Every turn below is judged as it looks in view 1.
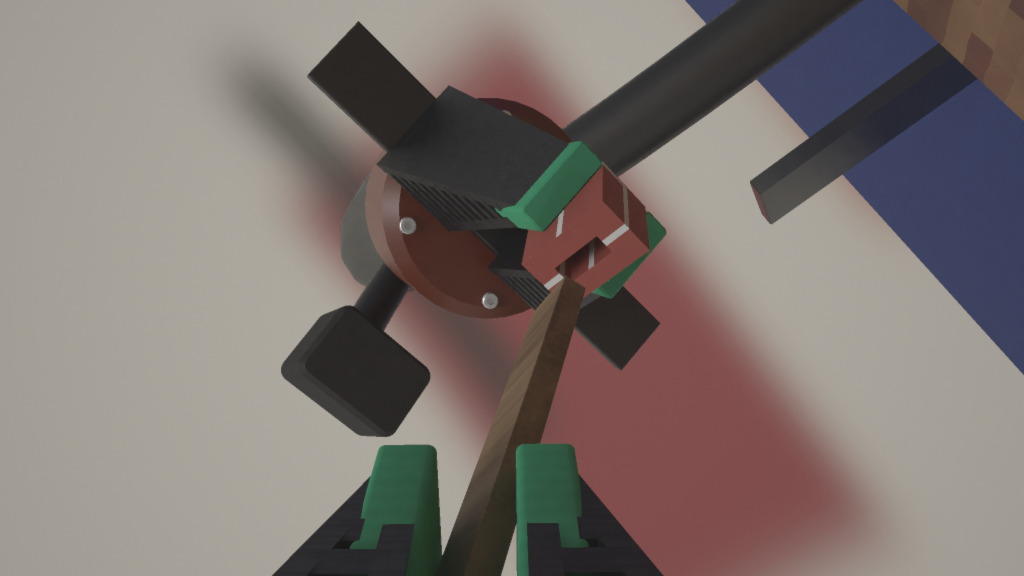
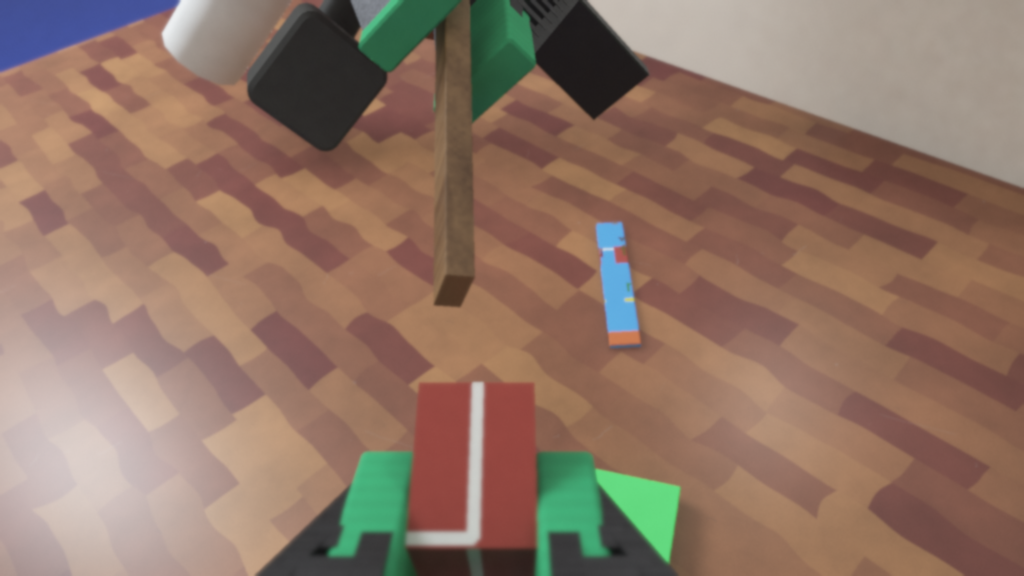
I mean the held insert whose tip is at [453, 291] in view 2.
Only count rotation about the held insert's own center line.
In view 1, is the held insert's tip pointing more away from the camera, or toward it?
Away
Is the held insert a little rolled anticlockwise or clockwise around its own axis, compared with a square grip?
Clockwise
